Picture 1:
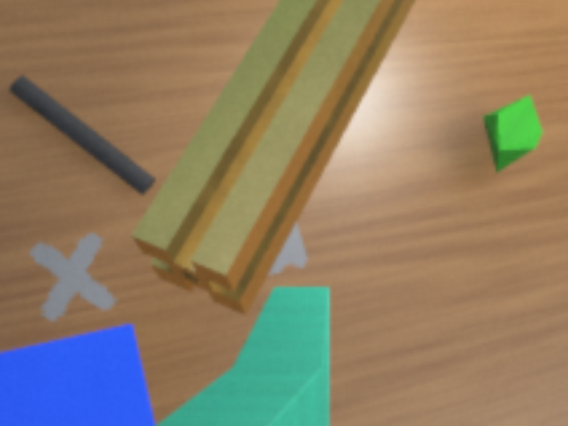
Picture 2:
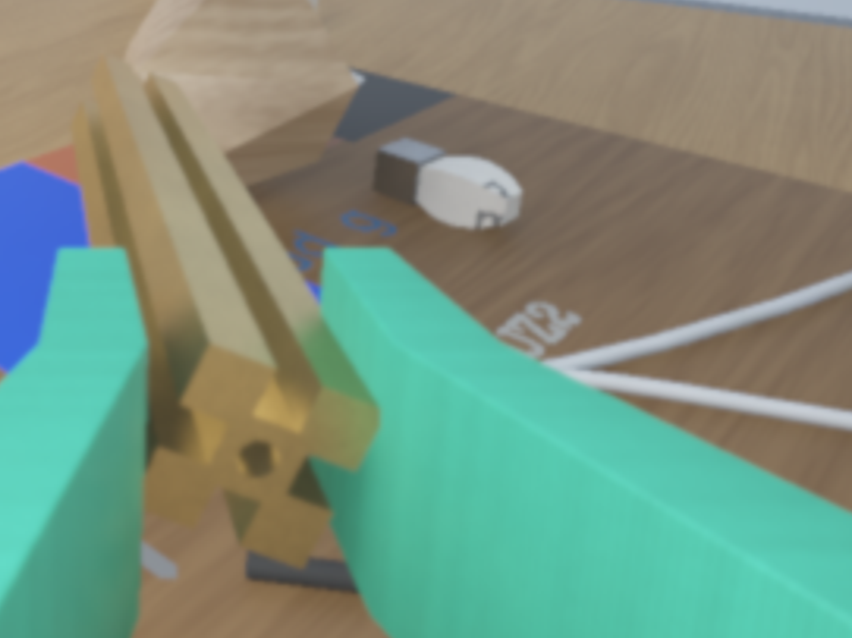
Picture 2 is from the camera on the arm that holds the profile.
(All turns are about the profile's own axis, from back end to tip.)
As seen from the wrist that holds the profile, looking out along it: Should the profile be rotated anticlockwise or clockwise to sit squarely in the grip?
anticlockwise

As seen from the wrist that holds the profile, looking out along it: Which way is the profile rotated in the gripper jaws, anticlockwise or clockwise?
clockwise

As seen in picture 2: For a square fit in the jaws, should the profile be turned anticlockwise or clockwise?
anticlockwise

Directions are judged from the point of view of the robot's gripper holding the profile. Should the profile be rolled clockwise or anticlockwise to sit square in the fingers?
anticlockwise
